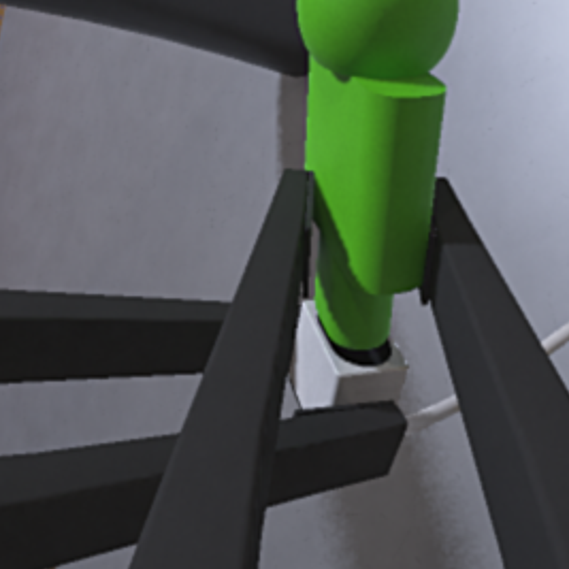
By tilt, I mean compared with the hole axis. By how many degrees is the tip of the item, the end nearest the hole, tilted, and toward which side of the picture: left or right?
7° to the right
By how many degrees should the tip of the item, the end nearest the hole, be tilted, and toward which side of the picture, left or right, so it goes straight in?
7° to the left
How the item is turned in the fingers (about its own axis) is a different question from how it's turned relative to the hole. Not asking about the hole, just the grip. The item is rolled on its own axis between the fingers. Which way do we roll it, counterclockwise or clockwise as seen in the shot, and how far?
Clockwise, 18°
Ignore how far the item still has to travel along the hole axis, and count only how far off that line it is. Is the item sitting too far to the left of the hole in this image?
Yes
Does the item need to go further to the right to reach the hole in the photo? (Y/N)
Y
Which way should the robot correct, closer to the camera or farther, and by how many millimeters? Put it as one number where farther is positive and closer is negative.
+2 mm
